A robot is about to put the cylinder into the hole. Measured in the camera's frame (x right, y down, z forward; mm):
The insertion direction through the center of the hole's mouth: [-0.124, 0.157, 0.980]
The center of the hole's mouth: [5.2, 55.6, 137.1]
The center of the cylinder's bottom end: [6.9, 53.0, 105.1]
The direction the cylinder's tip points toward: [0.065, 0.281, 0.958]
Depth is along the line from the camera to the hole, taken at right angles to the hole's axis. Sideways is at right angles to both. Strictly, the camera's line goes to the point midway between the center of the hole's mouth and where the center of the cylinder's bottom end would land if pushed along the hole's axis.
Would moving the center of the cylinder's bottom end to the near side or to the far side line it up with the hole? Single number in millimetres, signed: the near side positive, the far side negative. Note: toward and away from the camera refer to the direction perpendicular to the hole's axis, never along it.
1
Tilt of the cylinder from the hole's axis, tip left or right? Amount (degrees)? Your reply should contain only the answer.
right, 5°
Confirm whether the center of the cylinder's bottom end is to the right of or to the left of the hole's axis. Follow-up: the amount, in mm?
left, 3 mm
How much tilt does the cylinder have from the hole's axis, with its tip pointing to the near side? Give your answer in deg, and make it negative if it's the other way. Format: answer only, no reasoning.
-12
